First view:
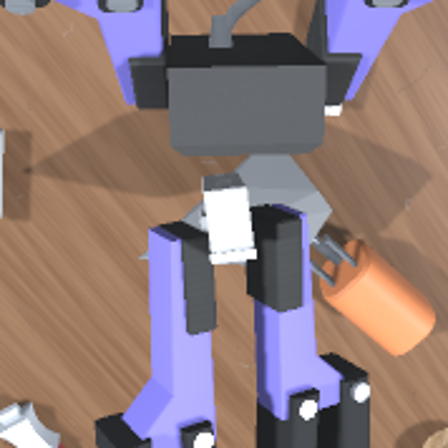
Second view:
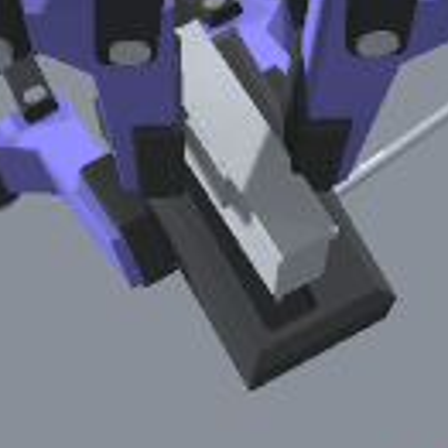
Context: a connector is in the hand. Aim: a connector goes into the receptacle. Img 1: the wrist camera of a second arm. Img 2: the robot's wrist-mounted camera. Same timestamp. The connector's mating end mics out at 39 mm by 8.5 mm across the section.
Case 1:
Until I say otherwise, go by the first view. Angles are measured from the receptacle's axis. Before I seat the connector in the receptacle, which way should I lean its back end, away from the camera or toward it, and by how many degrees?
Away from the camera, by 10 degrees.

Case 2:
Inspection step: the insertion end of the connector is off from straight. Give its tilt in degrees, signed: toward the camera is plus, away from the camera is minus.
-10°

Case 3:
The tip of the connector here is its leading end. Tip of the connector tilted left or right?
Left
